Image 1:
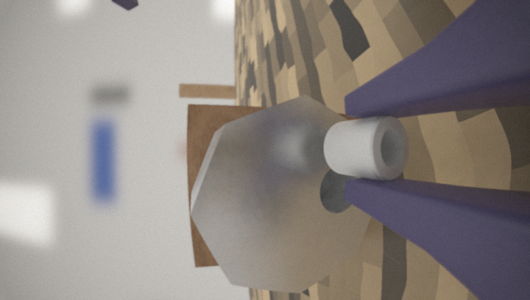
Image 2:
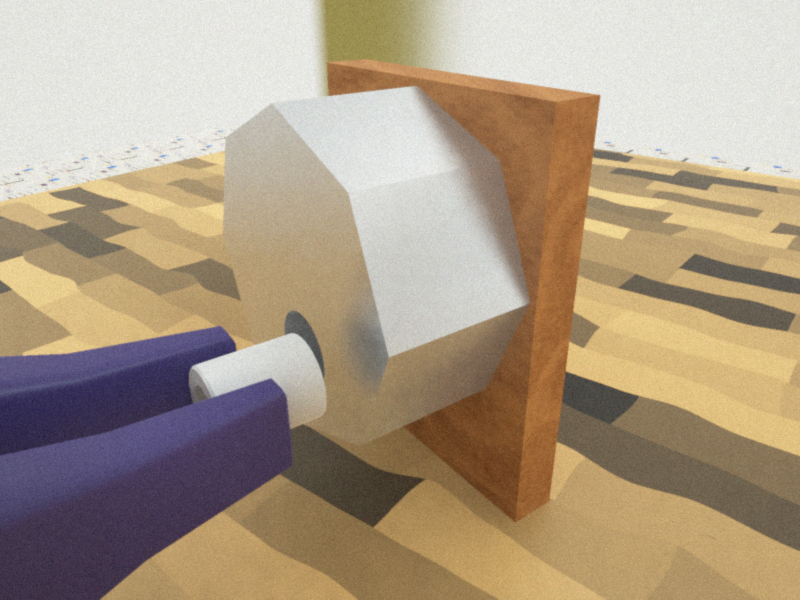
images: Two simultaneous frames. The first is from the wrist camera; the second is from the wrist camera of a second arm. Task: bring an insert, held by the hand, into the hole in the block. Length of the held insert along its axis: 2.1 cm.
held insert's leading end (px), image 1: [344, 147]
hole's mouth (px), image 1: [340, 189]
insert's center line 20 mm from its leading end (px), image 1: [390, 148]
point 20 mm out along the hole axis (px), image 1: [378, 199]
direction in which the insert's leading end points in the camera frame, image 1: [-0.32, -0.01, 0.95]
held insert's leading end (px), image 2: [304, 375]
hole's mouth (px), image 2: [303, 350]
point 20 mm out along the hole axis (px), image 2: [221, 379]
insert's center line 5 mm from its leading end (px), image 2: [282, 383]
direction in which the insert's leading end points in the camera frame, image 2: [0.81, -0.27, 0.52]
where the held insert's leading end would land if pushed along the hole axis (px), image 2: [338, 362]
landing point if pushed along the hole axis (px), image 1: [331, 147]

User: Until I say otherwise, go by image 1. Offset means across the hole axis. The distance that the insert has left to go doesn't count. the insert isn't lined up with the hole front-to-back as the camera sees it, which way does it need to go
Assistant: back, away from the camera

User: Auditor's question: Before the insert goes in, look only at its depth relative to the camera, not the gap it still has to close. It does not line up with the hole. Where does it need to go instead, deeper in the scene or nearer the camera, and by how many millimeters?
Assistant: Deeper in the scene, 7.2 mm

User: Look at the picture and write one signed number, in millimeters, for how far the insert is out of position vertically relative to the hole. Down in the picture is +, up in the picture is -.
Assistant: -15.1 mm

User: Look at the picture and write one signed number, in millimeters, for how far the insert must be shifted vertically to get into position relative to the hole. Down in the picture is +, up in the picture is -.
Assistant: +15.1 mm

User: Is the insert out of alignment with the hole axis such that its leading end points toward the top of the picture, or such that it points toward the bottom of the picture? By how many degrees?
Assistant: 0°

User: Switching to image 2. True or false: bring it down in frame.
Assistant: False

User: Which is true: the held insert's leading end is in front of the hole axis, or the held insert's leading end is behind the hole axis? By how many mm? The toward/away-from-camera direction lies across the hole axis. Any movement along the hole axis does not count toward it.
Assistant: in front, 15.9 mm

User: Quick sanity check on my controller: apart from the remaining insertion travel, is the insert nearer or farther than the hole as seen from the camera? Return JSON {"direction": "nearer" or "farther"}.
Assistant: {"direction": "nearer"}
